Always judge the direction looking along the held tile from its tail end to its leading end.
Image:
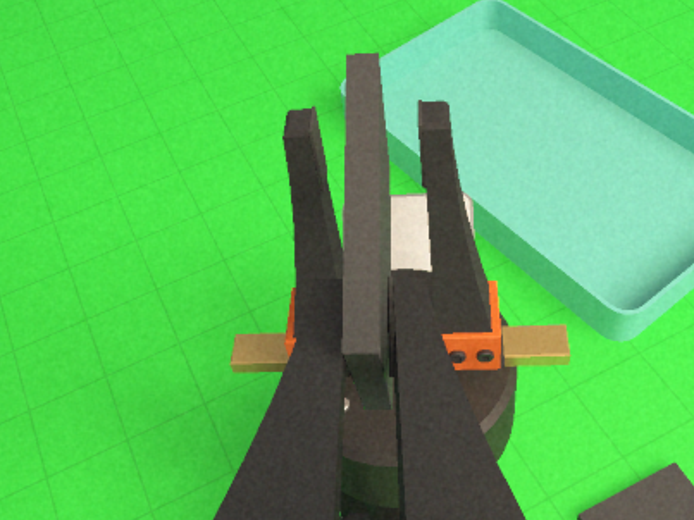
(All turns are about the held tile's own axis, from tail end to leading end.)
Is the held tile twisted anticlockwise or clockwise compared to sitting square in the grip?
anticlockwise
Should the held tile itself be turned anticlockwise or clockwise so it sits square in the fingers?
clockwise
